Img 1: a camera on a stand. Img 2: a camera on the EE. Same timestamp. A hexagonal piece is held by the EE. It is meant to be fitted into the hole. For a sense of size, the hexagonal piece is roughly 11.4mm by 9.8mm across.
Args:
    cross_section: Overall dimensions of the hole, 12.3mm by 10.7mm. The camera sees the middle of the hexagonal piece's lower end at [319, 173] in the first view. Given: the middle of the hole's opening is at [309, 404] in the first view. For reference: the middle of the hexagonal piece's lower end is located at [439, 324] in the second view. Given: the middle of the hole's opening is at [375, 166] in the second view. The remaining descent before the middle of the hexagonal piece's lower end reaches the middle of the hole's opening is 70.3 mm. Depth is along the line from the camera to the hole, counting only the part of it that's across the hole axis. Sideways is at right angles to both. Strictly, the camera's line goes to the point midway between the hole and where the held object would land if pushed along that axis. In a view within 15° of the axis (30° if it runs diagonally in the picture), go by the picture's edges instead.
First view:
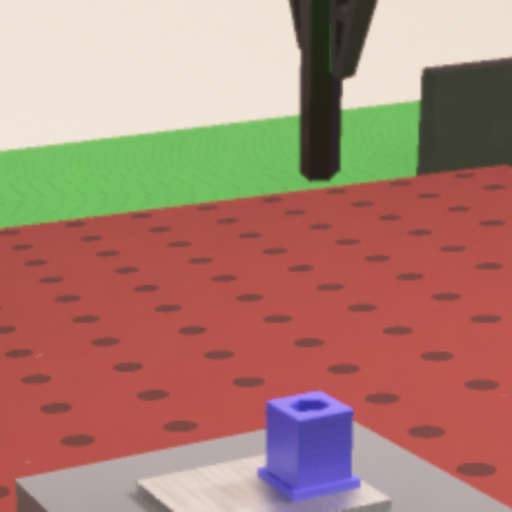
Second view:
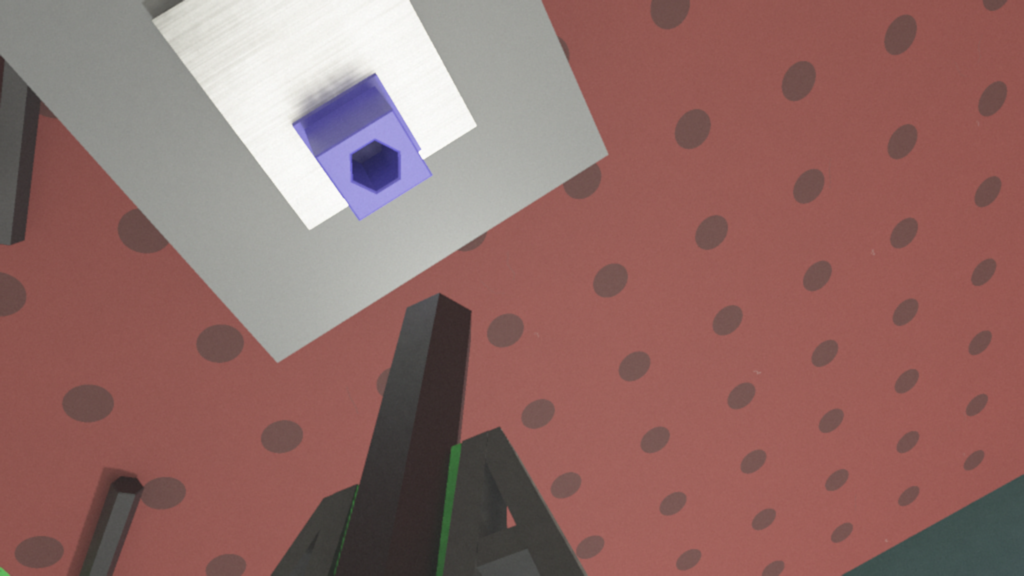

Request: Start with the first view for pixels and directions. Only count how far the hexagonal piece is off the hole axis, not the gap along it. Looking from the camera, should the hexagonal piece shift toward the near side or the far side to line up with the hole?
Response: Far side
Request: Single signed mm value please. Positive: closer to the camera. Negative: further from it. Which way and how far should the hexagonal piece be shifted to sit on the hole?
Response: -3.0
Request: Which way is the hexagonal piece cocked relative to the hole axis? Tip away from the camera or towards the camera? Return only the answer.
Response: Away
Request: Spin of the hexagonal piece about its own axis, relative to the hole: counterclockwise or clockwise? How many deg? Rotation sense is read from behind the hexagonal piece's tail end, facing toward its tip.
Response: 0°
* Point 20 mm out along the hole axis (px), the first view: [310, 341]
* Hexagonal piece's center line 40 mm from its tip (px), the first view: [321, 38]
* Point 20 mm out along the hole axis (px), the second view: [393, 197]
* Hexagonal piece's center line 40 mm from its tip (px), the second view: [405, 511]
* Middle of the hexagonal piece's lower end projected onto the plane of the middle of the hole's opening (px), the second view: [362, 174]
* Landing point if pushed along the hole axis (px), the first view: [314, 408]
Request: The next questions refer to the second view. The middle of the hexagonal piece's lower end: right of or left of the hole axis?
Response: Left
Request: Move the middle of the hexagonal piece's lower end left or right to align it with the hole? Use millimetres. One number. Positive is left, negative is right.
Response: -3.5
